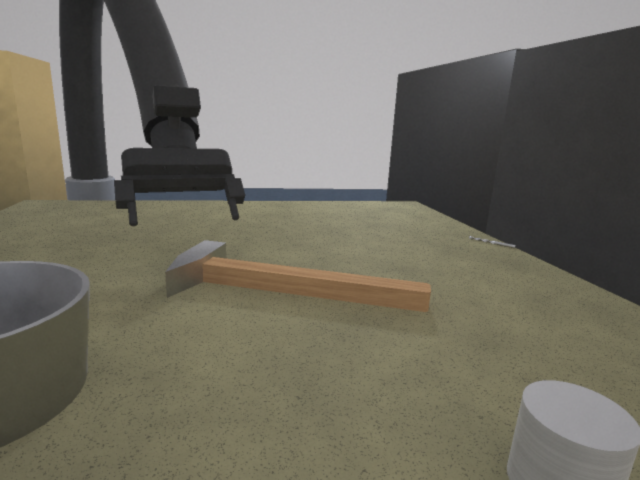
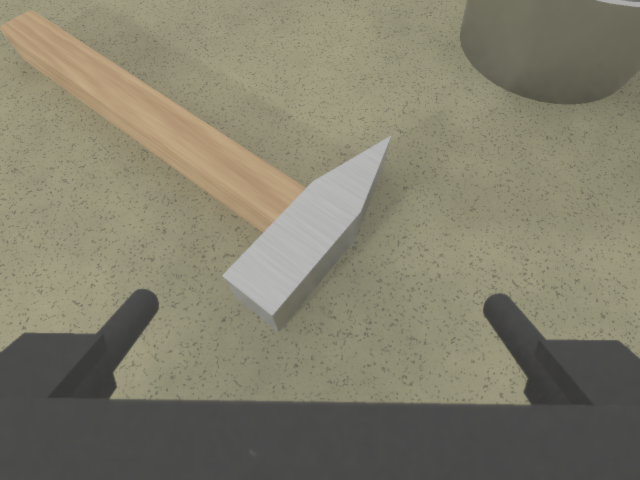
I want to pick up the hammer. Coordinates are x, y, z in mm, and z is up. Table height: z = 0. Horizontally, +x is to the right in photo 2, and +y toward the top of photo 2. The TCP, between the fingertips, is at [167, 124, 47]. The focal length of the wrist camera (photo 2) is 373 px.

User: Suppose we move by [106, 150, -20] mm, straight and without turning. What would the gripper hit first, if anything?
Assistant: The pan

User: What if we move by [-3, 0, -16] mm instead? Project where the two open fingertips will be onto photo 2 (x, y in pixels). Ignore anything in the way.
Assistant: [170, 314] and [454, 318]

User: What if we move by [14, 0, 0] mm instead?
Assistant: [206, 299] and [526, 303]

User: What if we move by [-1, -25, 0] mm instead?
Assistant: [139, 388] and [495, 393]

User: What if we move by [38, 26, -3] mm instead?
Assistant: [290, 230] and [575, 233]

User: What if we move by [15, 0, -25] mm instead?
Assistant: [227, 321] and [495, 324]

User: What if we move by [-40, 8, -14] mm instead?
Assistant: [65, 289] and [345, 292]
